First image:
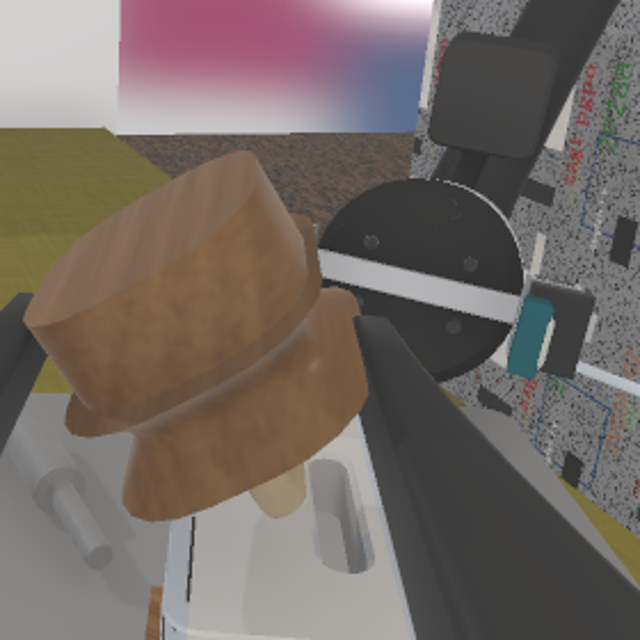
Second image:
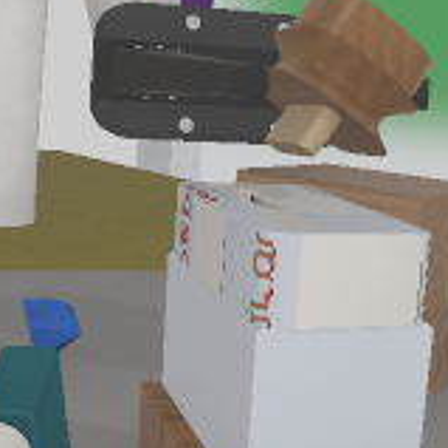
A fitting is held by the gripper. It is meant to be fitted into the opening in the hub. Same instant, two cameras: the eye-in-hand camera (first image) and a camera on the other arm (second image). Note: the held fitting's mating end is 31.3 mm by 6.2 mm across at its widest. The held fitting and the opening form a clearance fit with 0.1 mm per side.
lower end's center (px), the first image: (284, 452)
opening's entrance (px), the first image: (336, 505)
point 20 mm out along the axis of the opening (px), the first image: (350, 388)
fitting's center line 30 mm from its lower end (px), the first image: (175, 283)
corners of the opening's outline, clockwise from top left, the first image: (307, 453), (346, 455), (370, 569), (323, 565)
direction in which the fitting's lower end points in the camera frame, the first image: [0.51, 0.80, 0.31]
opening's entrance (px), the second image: (258, 198)
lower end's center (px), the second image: (288, 148)
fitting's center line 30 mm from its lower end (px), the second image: (352, 56)
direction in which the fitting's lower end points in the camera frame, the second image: [-0.57, 0.81, -0.14]
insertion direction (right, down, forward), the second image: [-0.07, 0.99, 0.10]
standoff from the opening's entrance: 12.3 mm
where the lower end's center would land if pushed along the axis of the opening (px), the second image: (284, 195)
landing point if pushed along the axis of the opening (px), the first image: (276, 525)

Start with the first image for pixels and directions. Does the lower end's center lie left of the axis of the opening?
yes

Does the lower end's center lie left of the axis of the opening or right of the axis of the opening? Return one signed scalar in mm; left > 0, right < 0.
+8.4

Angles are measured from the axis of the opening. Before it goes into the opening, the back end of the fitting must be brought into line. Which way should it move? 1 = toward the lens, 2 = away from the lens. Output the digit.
2

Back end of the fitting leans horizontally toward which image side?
Left

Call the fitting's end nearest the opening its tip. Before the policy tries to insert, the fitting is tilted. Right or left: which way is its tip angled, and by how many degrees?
Right, 33 degrees

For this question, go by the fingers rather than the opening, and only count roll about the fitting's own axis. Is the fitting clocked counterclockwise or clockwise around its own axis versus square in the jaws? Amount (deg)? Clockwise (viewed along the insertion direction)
clockwise, 1°

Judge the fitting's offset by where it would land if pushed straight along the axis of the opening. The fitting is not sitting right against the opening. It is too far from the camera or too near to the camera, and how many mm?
Too near to the camera, by 7.8 mm.

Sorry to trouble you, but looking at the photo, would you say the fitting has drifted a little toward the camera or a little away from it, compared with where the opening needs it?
toward

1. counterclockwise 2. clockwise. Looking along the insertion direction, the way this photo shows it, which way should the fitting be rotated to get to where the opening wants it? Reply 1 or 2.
1

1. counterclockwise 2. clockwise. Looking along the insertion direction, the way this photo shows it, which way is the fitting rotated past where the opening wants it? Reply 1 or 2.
2

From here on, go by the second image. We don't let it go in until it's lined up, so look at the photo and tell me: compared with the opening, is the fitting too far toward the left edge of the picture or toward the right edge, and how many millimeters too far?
Toward the right edge, 6.7 mm
